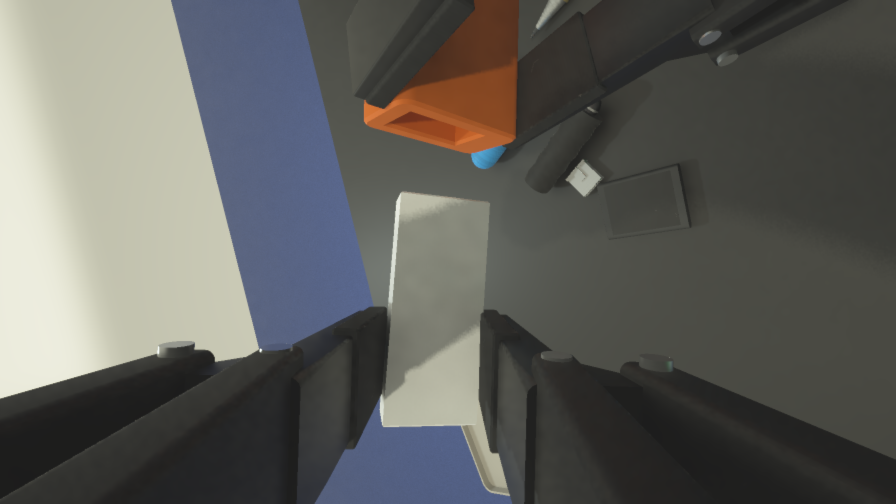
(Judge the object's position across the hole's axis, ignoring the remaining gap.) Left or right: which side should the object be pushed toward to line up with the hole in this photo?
left

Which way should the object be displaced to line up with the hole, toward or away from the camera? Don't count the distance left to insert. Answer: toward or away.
away

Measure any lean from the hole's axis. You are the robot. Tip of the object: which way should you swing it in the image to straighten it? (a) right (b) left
b

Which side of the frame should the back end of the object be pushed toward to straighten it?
Right

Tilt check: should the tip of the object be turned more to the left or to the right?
left

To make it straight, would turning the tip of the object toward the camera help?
Yes

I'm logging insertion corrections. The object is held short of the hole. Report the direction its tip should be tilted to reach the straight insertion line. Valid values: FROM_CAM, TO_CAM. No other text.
TO_CAM

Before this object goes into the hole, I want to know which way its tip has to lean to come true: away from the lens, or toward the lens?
Toward the lens
